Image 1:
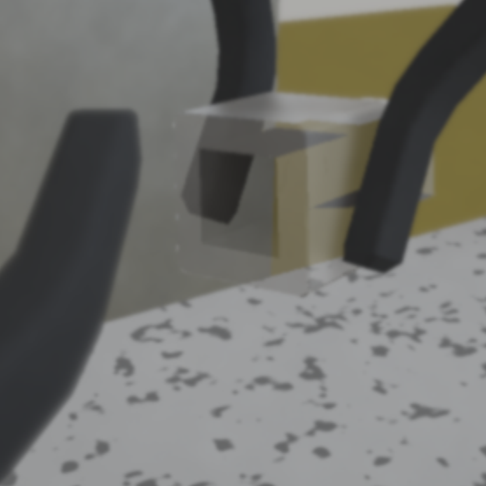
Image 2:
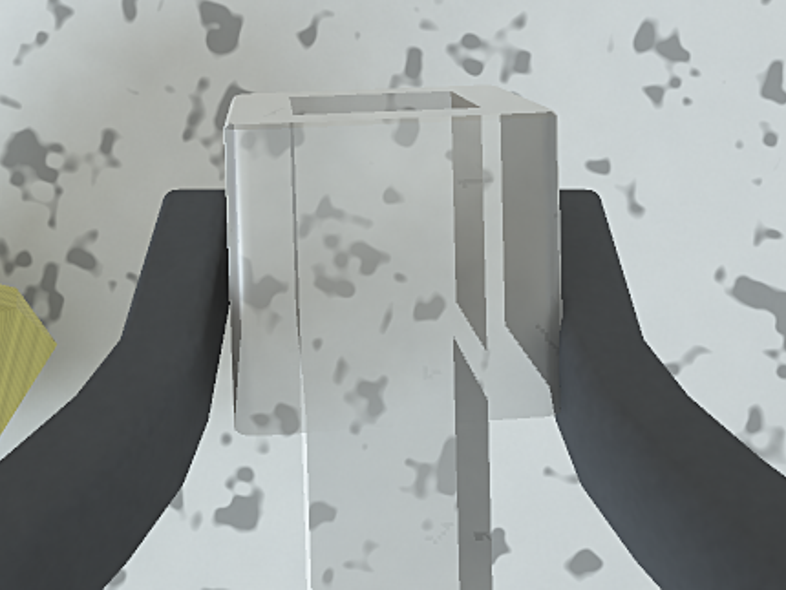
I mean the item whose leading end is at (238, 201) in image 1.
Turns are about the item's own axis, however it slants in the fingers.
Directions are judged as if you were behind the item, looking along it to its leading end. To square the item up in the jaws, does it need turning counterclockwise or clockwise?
counterclockwise
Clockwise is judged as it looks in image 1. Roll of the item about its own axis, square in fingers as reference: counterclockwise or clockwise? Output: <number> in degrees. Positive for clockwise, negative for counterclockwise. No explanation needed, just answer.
-6
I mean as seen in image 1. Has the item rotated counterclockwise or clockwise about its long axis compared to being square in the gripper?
counterclockwise
